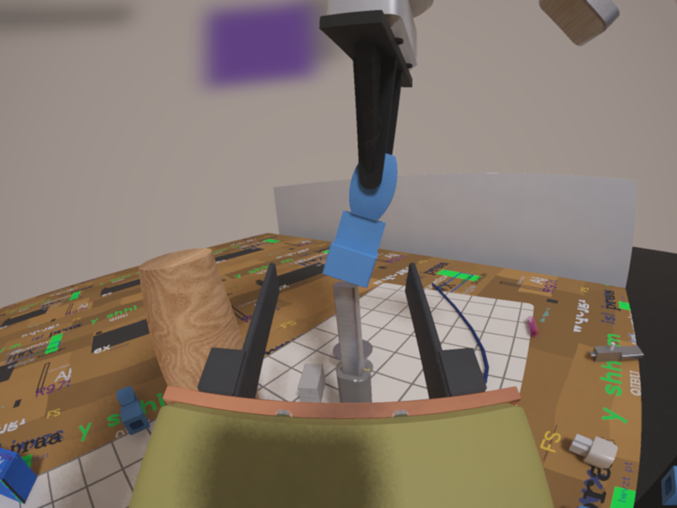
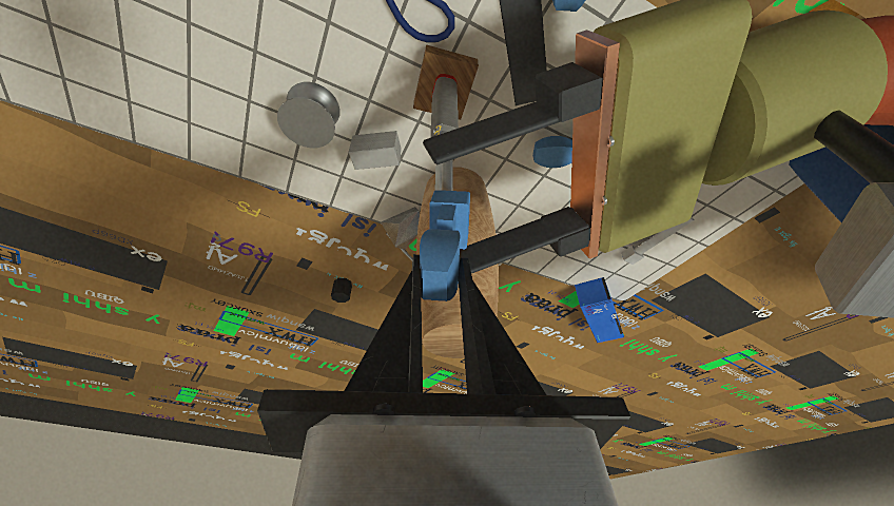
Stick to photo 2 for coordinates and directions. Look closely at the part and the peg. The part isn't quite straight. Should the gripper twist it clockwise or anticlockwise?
clockwise

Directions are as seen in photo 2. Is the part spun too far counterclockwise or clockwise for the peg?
Counterclockwise

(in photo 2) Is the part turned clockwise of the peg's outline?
No.

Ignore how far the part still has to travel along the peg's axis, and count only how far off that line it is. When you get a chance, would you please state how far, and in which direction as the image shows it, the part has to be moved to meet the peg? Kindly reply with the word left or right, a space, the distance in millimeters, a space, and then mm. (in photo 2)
left 3.9 mm

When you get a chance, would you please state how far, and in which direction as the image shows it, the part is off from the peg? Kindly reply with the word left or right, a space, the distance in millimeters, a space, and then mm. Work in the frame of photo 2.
right 3.9 mm

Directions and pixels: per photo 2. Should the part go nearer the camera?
No

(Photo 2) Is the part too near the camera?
Yes

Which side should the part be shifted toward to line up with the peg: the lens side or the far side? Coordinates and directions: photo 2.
the far side

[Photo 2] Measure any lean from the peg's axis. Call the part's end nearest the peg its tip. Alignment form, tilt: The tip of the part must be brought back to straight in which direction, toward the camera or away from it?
The tip must be brought back 20° toward the camera.

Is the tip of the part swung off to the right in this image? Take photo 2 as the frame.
Yes.

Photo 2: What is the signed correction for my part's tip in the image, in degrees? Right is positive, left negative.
-6°

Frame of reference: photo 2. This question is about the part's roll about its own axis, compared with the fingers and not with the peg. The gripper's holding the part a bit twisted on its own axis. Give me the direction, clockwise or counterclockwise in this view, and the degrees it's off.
Counterclockwise, 7°

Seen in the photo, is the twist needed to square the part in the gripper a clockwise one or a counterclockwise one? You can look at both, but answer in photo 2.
It's a clockwise twist.

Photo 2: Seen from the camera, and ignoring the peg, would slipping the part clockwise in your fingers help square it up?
Yes
